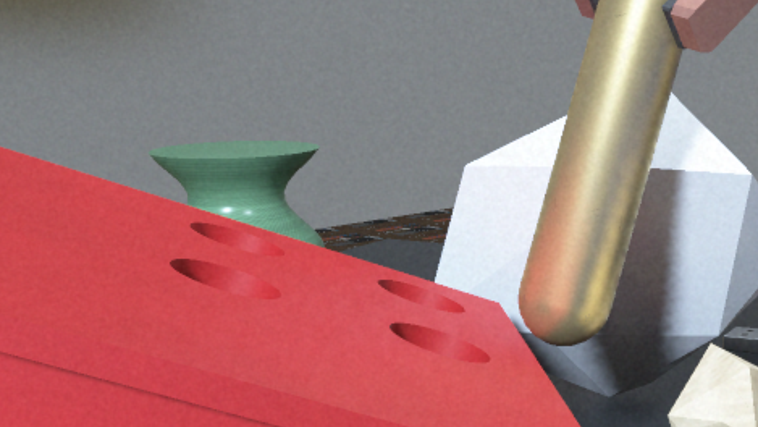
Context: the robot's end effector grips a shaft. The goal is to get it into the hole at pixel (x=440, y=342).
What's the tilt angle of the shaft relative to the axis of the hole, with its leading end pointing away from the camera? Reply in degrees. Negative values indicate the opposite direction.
1

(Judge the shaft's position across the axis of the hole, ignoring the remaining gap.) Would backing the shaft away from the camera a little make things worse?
Yes

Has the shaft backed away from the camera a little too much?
Yes

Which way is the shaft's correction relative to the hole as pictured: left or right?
Left

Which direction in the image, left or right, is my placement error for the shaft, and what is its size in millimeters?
Right, 20.8 mm

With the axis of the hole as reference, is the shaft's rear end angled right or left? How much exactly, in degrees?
left, 5 deg

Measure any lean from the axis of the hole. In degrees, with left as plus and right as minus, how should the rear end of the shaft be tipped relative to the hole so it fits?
-5°
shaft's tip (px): (552, 343)
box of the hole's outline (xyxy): [389, 322, 490, 362]
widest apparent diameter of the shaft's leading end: 19 px
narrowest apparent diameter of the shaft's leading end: 4 px
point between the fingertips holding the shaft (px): (632, 17)
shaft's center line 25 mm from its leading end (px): (585, 226)
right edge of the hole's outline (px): (490, 360)
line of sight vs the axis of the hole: 78 deg
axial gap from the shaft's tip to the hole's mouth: 2.8 mm
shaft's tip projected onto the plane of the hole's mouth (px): (548, 355)
